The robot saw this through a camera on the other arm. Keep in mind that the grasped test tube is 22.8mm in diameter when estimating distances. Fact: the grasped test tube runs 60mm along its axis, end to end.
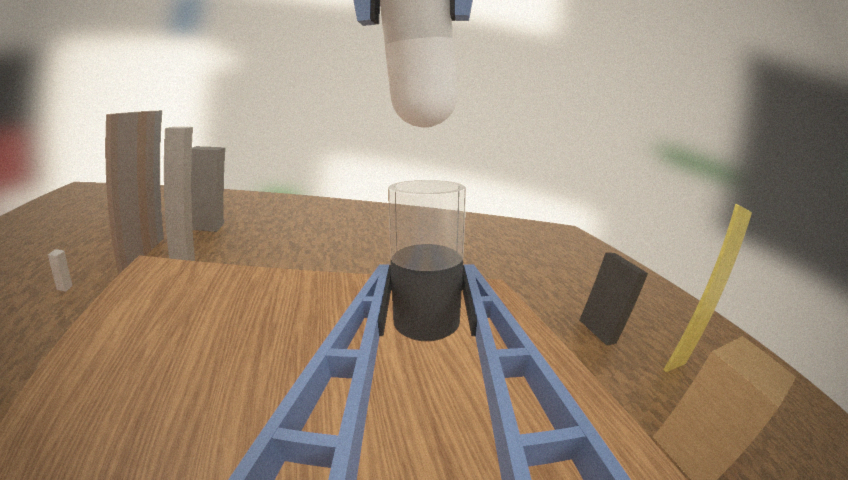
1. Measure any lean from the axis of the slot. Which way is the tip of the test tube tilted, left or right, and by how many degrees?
Right, 5.2 degrees
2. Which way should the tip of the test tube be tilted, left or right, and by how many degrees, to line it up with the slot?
Left, 5.2 degrees
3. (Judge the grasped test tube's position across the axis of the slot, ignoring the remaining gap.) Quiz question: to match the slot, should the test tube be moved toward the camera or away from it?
Away from it
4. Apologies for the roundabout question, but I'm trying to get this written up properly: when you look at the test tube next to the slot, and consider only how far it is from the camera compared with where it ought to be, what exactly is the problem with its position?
It's too close to the camera
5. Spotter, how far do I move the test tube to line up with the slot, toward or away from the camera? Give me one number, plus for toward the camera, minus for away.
-4.8 mm
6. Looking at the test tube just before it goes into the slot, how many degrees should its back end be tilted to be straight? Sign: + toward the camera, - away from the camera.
-8.4°
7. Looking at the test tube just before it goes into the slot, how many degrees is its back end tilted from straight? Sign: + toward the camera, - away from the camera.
+8.4°
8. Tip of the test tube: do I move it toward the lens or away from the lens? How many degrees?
Toward the lens, 8.4°
